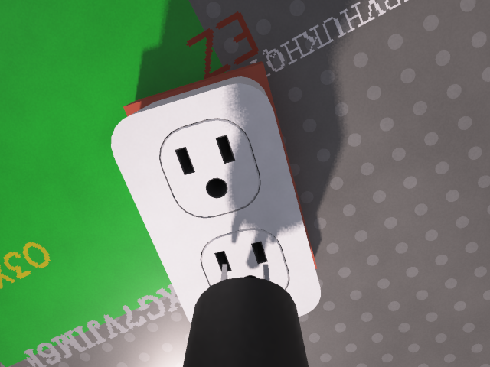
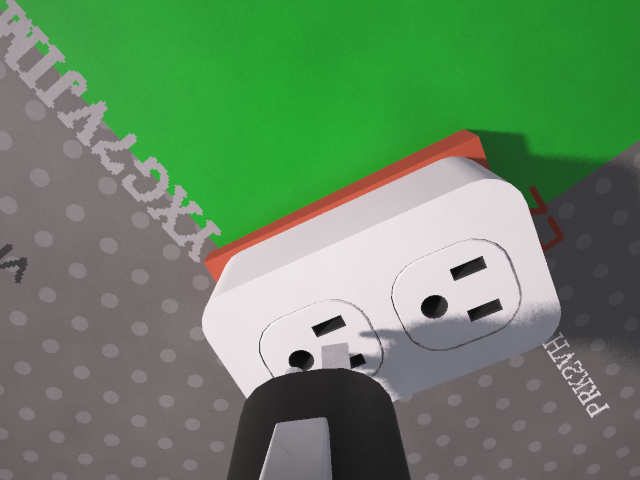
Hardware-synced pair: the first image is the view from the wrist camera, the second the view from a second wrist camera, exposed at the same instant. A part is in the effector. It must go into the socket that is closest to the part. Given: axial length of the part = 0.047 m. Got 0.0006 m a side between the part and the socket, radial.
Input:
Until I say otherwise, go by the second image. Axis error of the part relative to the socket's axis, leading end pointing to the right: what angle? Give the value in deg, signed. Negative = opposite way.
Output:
-1
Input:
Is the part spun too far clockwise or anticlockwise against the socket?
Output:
clockwise
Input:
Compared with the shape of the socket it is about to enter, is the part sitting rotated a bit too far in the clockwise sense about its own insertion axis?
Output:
Yes
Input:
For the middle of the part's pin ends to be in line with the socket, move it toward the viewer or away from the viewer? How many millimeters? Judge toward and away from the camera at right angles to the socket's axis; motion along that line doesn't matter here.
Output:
0 mm
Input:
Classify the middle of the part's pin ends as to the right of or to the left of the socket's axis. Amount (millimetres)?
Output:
1 mm left
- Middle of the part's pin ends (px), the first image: (245,285)
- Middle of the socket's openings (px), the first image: (245,269)
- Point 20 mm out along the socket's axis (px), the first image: (245,311)
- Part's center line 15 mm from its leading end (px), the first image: (245,319)
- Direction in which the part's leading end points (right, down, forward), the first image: [0.00, -0.35, 0.94]
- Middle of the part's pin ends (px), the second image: (318,370)
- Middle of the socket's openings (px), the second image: (321,352)
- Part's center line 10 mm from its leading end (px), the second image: (318,398)
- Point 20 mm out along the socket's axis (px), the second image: (321,407)
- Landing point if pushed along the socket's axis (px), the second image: (318,352)
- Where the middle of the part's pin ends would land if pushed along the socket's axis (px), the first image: (245,271)
